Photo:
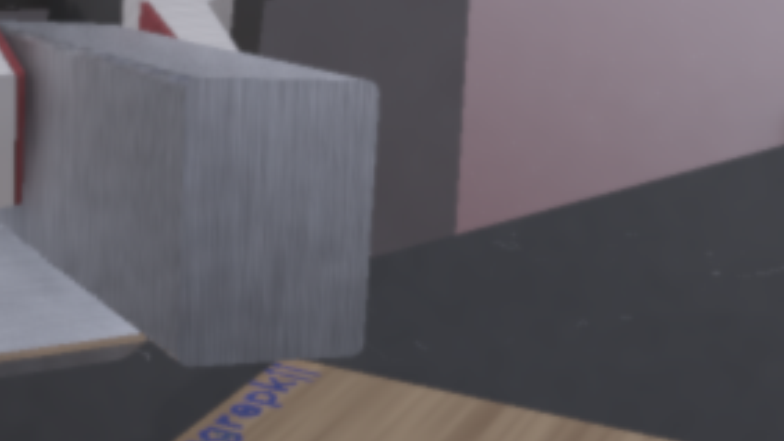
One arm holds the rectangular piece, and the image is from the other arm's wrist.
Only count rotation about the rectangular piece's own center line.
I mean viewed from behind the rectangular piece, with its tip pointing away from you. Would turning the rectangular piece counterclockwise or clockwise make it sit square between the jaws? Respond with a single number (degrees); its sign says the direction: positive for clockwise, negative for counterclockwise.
4.7

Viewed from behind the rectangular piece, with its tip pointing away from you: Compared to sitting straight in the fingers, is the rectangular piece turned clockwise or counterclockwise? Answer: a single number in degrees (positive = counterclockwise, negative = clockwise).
4.7

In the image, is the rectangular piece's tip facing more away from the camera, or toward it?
toward

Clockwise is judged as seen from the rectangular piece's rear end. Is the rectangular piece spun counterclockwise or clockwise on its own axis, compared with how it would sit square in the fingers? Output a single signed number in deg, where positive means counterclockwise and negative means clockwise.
4.7
